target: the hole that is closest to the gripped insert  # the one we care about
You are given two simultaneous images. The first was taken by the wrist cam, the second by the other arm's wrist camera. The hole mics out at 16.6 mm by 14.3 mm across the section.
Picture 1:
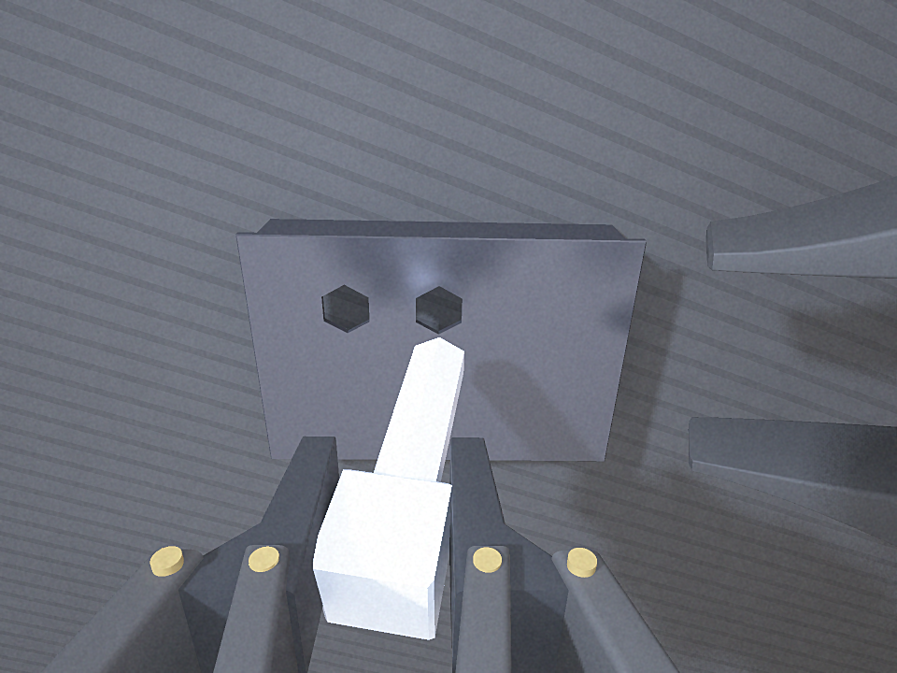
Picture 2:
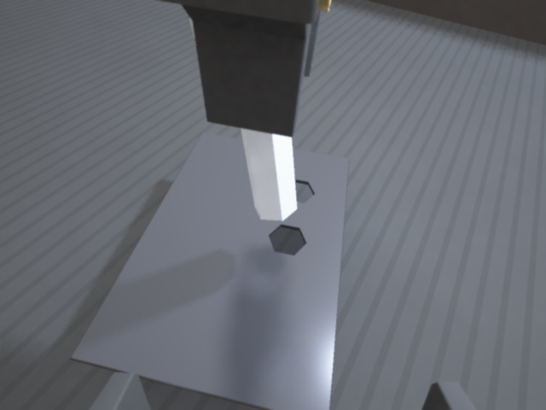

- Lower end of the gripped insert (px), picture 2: [275, 207]
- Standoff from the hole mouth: 19.5 mm
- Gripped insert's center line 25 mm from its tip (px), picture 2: [267, 148]

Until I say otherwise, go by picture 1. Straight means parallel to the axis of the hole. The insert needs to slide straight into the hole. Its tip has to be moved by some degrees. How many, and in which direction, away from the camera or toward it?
11 degrees, away from the camera.

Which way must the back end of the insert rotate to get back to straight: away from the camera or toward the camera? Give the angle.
Toward the camera, 11°

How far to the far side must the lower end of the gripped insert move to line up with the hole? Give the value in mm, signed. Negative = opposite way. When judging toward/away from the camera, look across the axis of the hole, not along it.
-6.3

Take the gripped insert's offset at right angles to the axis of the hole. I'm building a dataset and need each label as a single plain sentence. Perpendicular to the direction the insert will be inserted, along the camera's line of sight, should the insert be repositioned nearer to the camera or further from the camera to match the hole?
It should be repositioned nearer to the camera.
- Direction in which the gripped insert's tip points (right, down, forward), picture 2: [0.11, 0.78, 0.61]
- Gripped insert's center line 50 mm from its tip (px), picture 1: [399, 510]
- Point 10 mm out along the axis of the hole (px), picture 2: [289, 225]
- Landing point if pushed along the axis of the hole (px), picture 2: [272, 236]
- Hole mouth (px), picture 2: [287, 239]
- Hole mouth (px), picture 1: [438, 310]
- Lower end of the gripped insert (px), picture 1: [439, 359]
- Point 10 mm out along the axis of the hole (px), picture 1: [438, 325]
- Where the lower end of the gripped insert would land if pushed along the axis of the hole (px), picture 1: [439, 328]

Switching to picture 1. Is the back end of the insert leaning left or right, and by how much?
Left, 10°

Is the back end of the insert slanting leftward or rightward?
It slants leftward.

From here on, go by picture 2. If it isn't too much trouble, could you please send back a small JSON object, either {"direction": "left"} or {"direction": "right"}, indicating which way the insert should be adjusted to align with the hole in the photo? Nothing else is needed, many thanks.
{"direction": "right"}

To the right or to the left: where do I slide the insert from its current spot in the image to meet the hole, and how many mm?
To the right, 6.3 mm
